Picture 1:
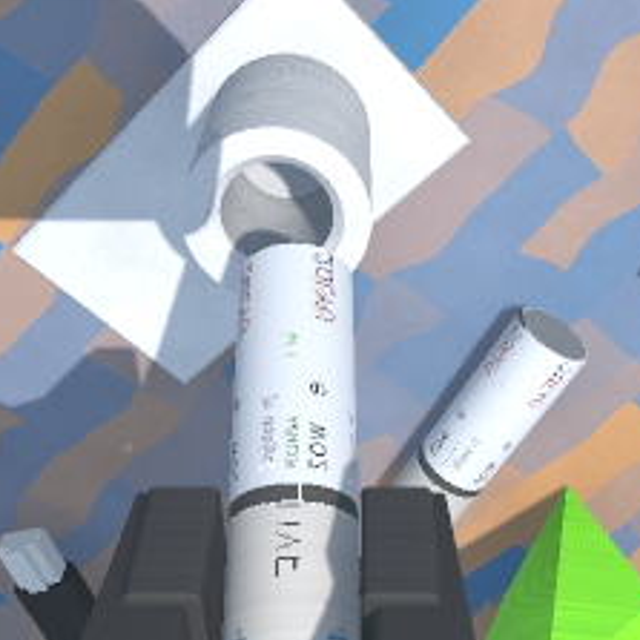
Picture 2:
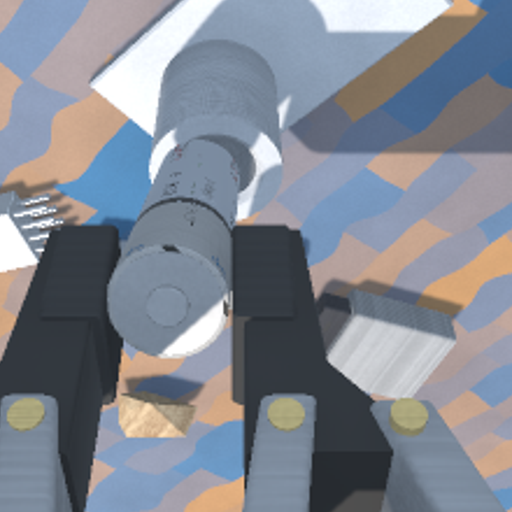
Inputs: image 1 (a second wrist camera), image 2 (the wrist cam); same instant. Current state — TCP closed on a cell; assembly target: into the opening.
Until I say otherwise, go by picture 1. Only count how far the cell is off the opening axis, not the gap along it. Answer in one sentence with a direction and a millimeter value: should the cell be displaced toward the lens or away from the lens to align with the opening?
It should be displaced 5.0 mm toward the lens.
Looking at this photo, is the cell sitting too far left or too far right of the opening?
It's sitting too far right.
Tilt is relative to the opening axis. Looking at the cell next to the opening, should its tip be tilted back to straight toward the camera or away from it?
Its tip should be tilted back away from the camera.
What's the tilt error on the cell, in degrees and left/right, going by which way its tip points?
5° left
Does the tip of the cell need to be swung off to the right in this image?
Yes.
